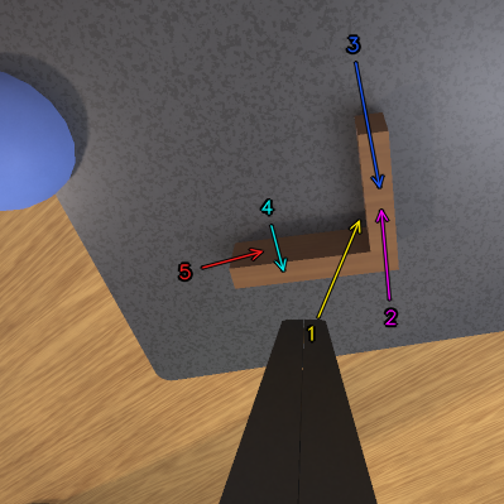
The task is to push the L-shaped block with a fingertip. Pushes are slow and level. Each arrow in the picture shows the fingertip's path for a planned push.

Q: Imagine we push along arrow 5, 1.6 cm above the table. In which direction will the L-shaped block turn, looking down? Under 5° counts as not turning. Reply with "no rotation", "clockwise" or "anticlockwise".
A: no rotation
